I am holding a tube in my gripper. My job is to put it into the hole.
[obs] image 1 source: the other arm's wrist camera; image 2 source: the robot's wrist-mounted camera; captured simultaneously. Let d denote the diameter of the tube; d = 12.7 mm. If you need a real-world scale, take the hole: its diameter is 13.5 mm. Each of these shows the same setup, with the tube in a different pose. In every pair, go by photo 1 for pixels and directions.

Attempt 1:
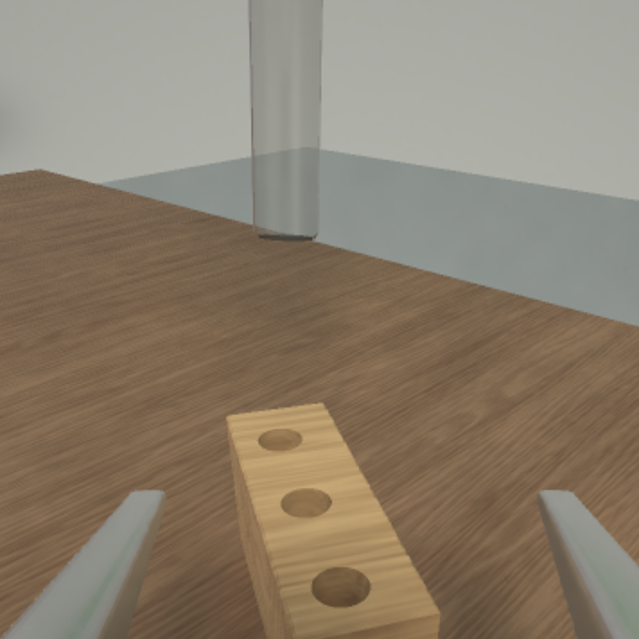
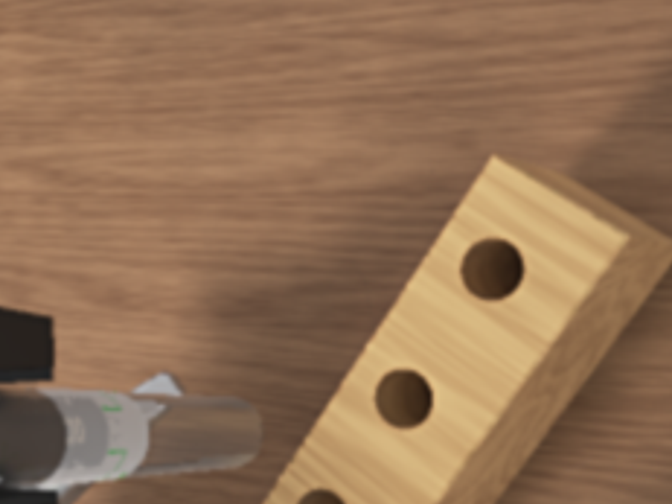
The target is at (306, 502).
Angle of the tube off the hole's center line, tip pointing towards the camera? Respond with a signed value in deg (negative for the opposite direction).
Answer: +8.6
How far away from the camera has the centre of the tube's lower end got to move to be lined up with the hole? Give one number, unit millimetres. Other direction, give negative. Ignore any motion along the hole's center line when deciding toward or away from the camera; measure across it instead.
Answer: +5.8
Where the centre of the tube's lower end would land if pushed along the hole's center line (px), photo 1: (300, 516)

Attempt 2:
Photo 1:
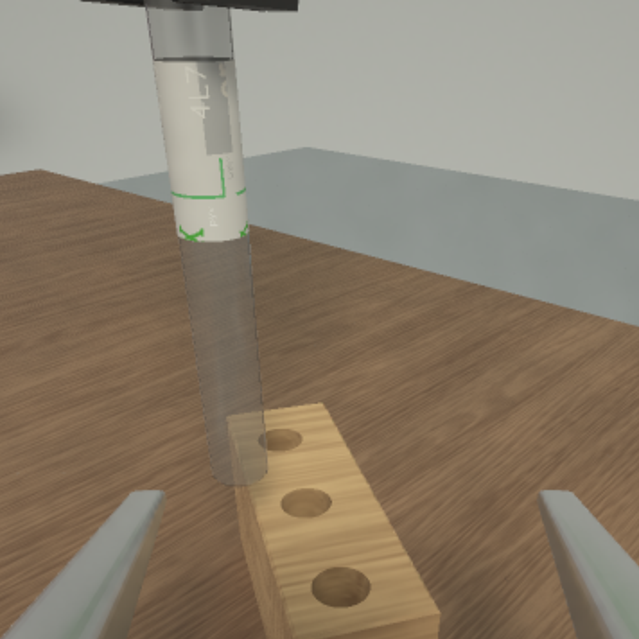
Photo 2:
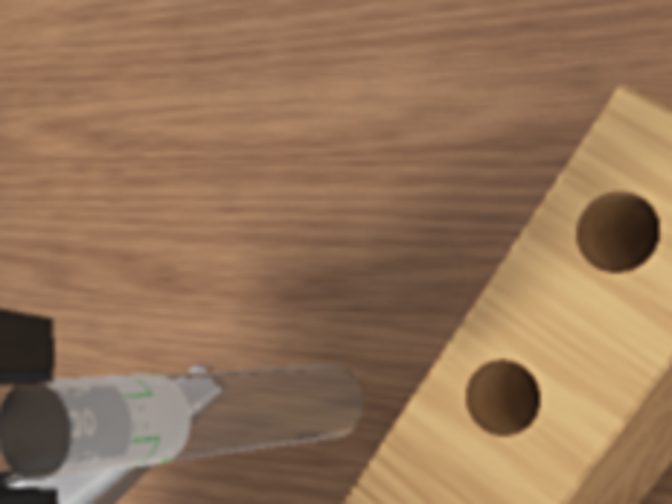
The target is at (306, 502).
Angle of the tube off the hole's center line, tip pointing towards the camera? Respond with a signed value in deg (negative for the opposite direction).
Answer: 0.0
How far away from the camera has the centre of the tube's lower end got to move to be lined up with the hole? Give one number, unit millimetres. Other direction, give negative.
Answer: +14.9
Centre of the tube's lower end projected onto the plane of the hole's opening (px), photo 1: (248, 543)

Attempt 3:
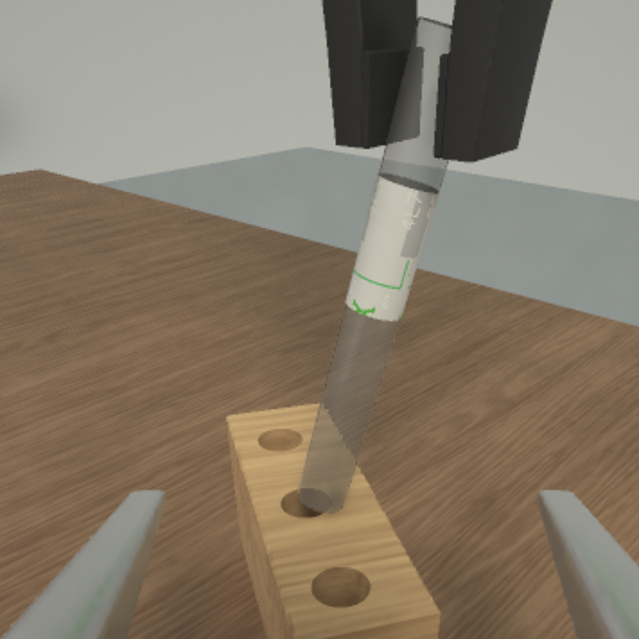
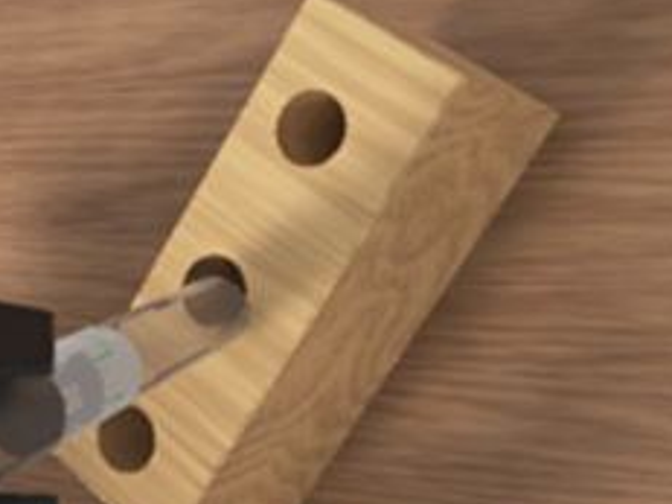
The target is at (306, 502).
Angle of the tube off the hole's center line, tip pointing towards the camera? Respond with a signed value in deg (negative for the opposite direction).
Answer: +1.3
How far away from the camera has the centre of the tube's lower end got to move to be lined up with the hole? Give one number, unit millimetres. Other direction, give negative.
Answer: +1.3
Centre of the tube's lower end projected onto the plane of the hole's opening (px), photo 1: (320, 505)

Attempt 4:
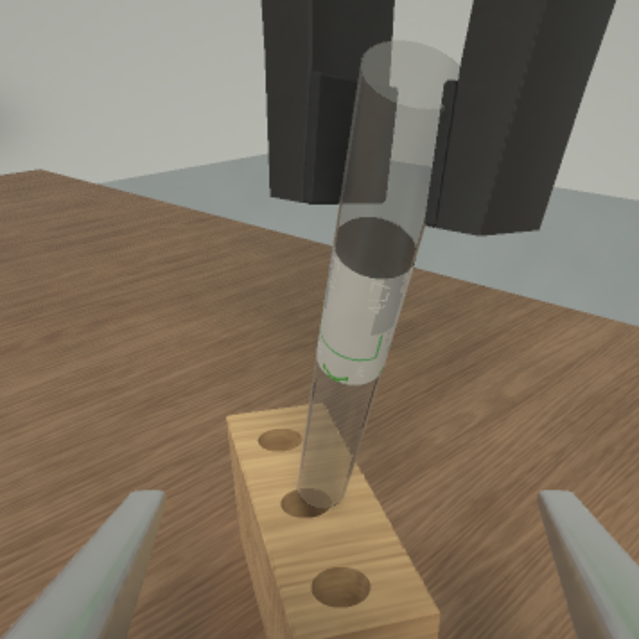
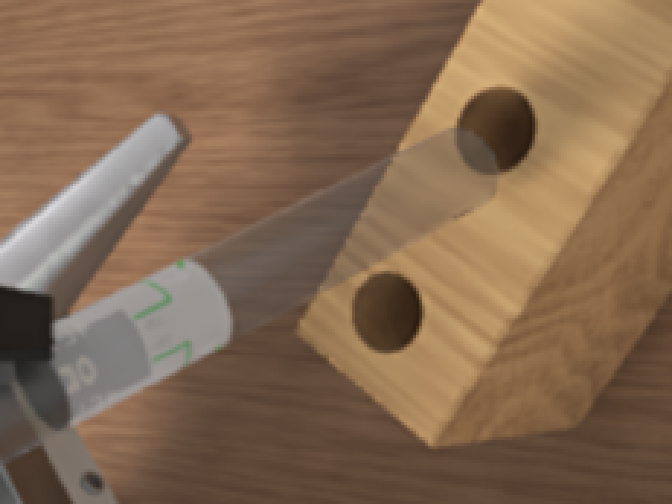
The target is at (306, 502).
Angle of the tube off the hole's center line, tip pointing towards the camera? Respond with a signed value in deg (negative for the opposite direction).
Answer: -27.6
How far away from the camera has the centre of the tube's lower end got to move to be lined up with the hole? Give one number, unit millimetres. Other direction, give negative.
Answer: +4.2
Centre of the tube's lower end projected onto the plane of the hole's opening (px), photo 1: (322, 511)

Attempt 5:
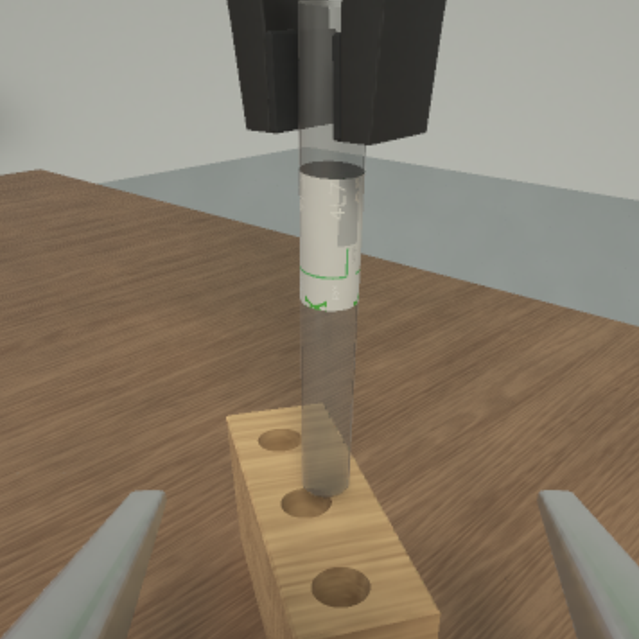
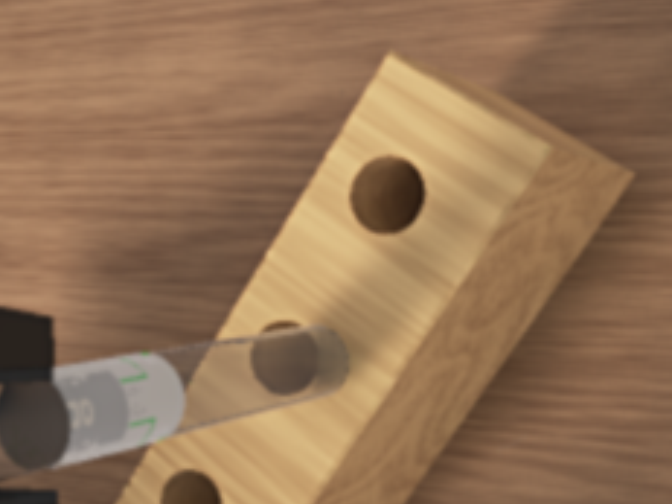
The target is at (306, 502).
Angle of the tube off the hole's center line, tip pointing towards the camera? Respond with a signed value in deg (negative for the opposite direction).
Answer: -4.3
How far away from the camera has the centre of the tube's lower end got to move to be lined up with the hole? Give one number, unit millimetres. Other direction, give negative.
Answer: -5.3
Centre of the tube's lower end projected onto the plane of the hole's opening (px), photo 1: (325, 490)

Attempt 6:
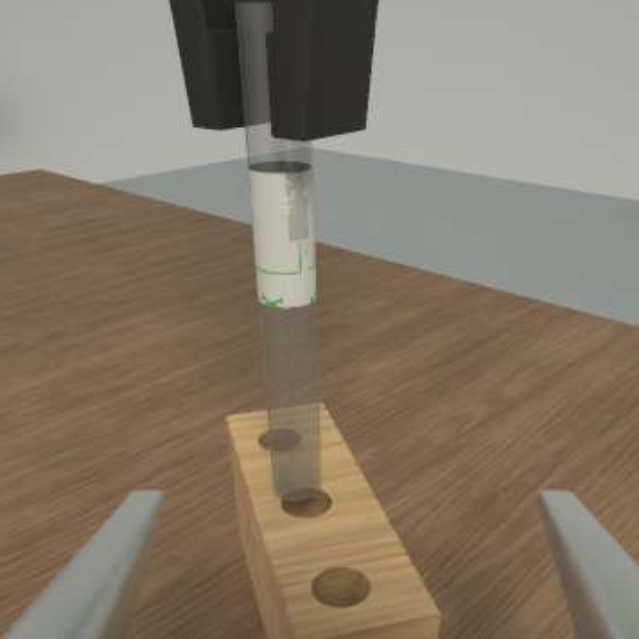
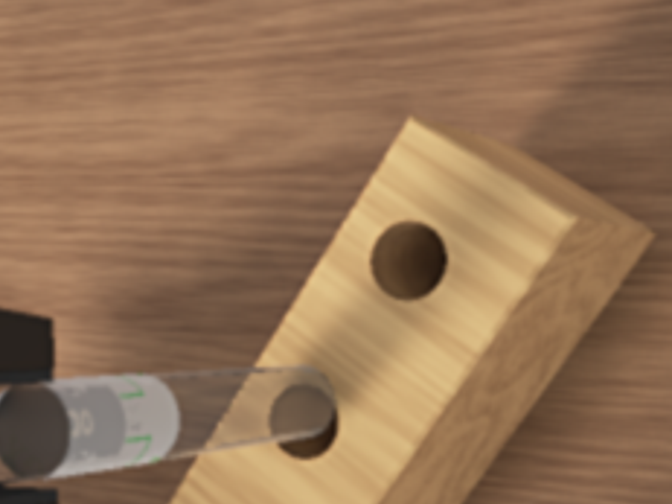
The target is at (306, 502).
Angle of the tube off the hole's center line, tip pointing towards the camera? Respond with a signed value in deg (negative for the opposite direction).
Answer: 0.0
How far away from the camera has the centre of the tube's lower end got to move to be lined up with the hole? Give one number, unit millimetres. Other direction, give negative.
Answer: -3.3
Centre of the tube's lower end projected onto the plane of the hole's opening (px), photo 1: (298, 495)
